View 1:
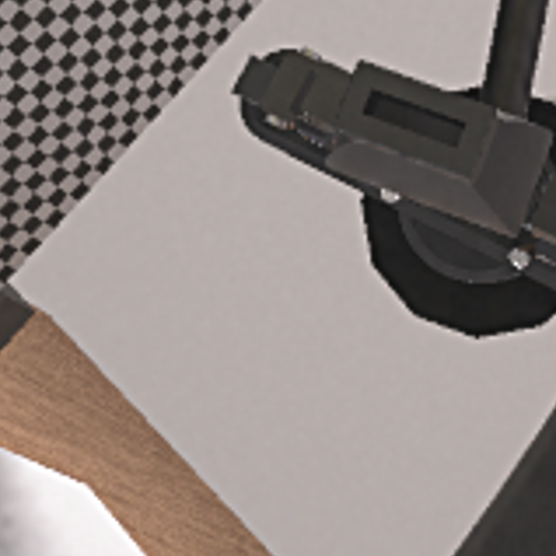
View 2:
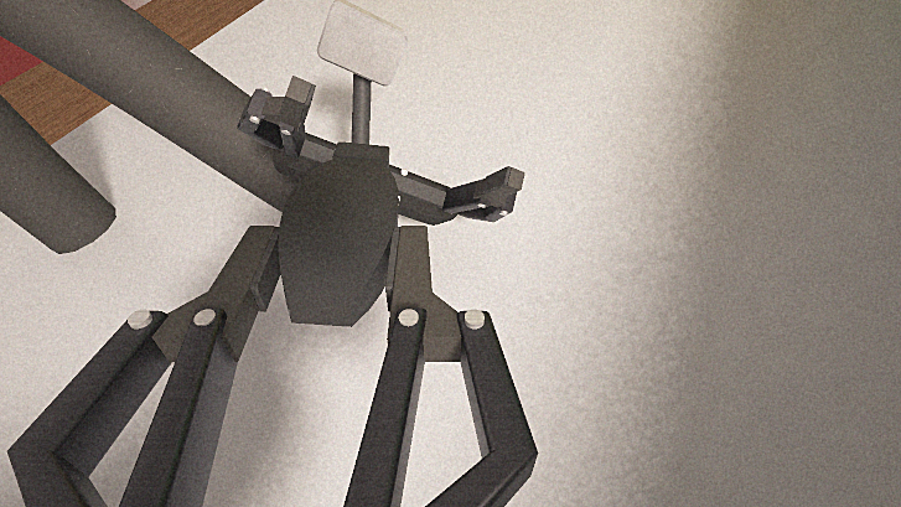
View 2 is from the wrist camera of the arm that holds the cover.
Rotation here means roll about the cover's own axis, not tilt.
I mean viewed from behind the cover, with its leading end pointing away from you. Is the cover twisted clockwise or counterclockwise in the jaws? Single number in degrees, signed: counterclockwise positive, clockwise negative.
-6
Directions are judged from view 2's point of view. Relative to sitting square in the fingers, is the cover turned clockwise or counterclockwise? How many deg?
Clockwise, 6°
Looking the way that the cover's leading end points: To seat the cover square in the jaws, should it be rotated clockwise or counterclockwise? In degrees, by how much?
Counterclockwise, 6°
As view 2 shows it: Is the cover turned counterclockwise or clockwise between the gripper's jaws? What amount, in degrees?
Clockwise, 6°
